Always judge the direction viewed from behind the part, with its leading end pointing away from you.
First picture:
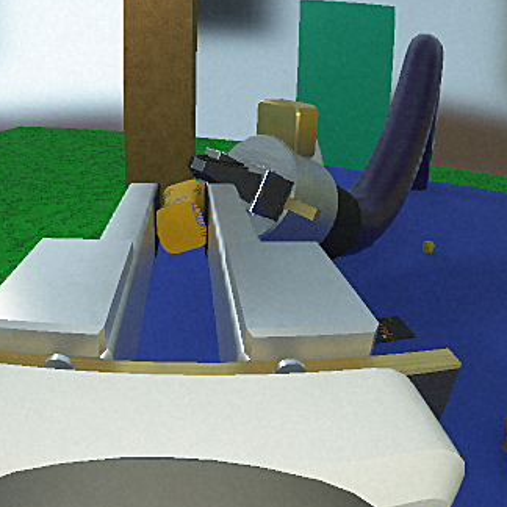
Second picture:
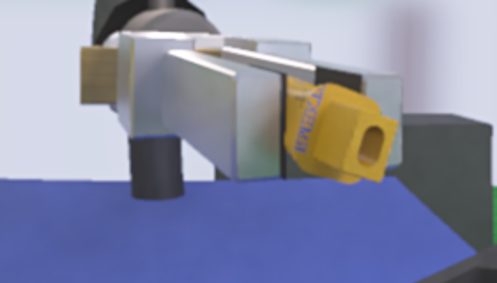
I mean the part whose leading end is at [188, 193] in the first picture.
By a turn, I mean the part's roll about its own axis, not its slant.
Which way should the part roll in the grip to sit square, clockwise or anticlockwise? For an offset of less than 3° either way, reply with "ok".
Clockwise
